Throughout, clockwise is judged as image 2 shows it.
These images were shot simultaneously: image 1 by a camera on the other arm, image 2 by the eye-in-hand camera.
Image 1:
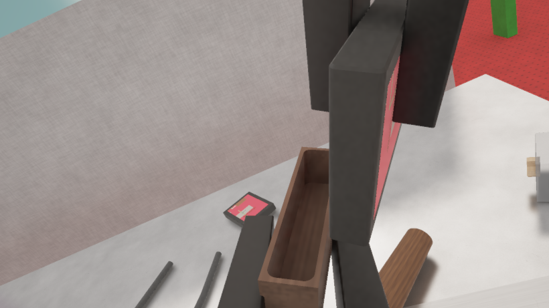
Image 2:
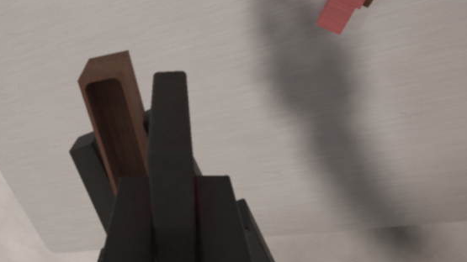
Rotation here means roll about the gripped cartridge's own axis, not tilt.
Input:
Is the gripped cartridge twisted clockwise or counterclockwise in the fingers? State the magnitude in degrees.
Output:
2° counterclockwise
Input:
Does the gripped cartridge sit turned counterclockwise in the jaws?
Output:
Yes
